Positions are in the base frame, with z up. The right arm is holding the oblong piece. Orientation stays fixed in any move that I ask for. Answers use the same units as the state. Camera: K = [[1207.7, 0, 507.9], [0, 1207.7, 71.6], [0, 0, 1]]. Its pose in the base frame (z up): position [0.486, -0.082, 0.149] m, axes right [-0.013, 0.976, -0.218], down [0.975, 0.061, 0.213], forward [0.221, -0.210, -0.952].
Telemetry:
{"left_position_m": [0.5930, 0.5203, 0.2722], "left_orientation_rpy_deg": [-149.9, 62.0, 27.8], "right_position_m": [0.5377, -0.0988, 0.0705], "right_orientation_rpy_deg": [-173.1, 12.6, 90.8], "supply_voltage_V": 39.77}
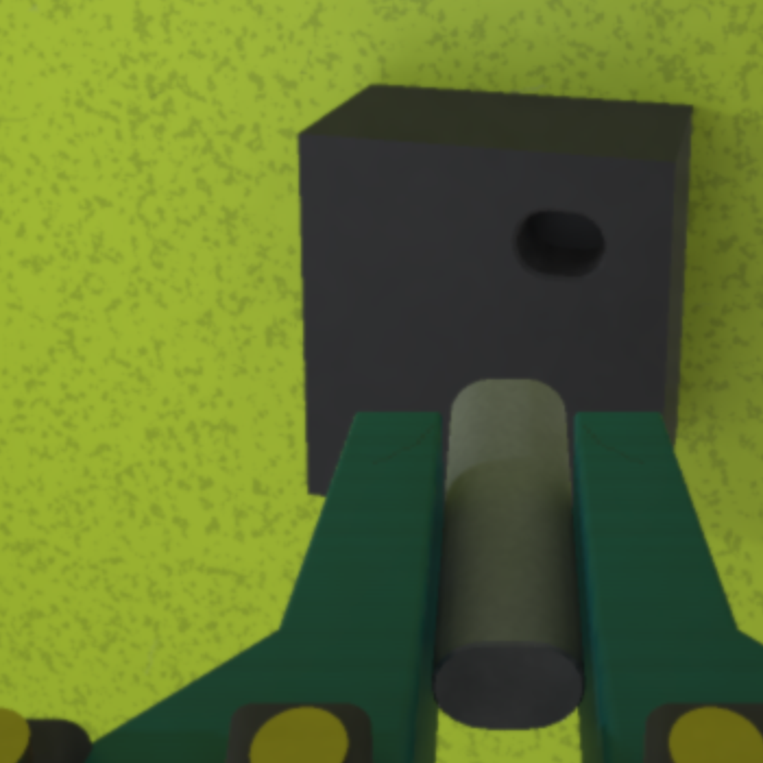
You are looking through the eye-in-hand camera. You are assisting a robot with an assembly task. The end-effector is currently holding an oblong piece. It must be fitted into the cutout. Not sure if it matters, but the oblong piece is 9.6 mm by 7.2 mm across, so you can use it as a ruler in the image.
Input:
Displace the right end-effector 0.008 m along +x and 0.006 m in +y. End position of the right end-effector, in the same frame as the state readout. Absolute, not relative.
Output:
[0.5457, -0.0928, 0.0705]
